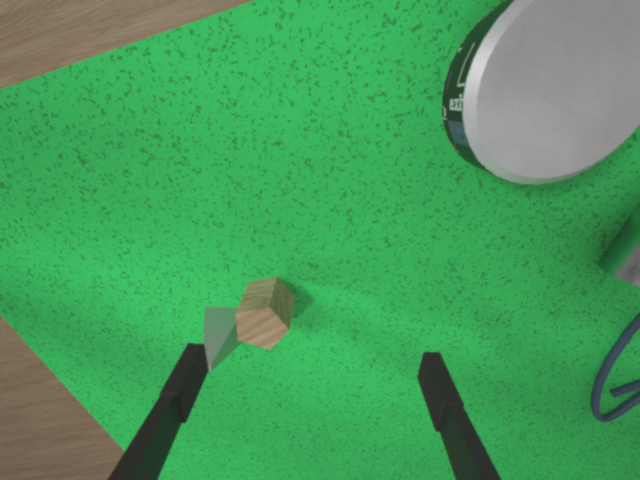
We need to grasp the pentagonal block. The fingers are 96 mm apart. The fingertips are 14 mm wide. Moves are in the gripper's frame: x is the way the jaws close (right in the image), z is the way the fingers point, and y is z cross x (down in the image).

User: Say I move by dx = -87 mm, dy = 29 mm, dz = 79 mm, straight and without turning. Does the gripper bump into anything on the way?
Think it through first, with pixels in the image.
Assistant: Path of the gripper's tip: (313, 361) to (197, 299)
Height above the table: 79 mm to 0 mm
After 89 mm, a finger hits the pentagonal block at (291, 316).
Answer: Yes.

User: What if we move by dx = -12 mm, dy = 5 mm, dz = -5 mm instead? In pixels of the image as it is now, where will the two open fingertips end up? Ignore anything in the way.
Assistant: (176, 372) and (393, 380)

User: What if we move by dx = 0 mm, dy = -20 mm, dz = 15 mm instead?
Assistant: (213, 301) and (417, 309)
